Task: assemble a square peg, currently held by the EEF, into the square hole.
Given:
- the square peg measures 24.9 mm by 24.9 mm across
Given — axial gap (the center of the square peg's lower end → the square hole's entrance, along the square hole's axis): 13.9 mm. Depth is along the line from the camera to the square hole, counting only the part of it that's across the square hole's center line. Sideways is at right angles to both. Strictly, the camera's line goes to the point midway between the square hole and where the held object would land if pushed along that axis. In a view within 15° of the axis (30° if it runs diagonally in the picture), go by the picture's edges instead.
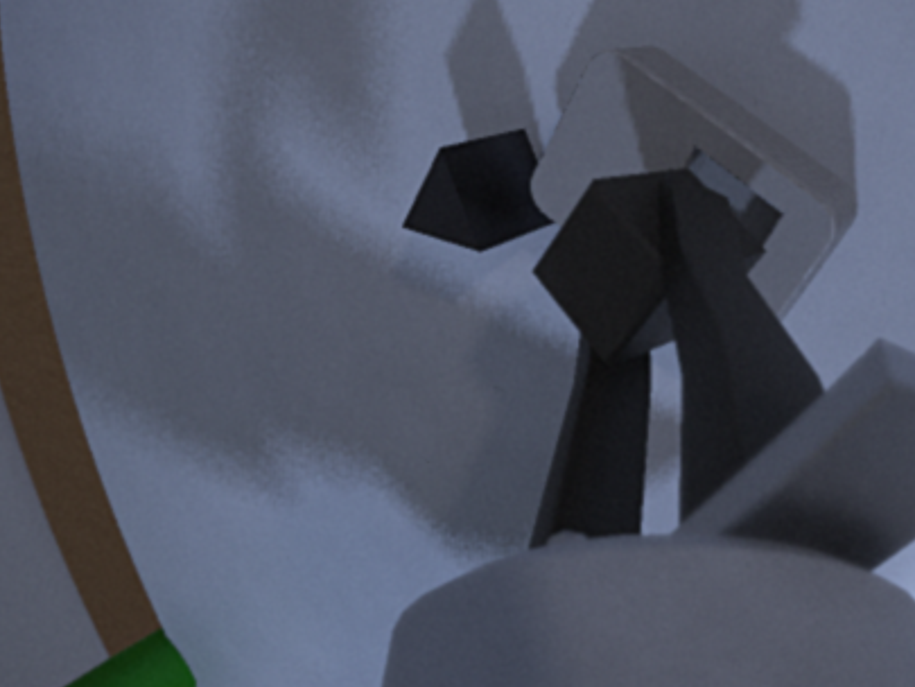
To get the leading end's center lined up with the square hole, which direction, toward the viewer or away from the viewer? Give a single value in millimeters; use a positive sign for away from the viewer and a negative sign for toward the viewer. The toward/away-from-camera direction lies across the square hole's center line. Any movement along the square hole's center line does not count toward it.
1.4

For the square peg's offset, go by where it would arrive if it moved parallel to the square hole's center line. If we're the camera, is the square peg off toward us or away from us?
toward us

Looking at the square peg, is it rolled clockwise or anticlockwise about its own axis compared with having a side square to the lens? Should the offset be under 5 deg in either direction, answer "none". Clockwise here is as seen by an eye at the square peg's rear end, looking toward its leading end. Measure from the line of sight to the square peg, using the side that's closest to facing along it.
anticlockwise

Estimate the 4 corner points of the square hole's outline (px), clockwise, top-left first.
[693, 147], [781, 214], [725, 297], [643, 231]

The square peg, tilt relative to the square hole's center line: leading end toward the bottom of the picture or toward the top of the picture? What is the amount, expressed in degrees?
9 deg down

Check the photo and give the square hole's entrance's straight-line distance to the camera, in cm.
18.8 cm

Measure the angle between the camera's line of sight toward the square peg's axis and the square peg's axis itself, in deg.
34

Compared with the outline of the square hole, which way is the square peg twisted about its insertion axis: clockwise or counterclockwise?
It's twisted clockwise.

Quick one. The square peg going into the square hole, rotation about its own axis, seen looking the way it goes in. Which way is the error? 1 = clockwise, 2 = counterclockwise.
1

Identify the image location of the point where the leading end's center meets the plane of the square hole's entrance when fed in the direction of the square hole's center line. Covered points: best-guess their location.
[722, 233]

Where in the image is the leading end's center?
[696, 249]

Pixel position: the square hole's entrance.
[709, 223]

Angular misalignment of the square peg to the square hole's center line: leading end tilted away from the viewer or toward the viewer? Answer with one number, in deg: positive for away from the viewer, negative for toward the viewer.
-3

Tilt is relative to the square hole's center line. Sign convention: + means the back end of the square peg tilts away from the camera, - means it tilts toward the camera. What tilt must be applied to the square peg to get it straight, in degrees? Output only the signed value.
-3

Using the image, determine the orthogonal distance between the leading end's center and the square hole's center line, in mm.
3.8
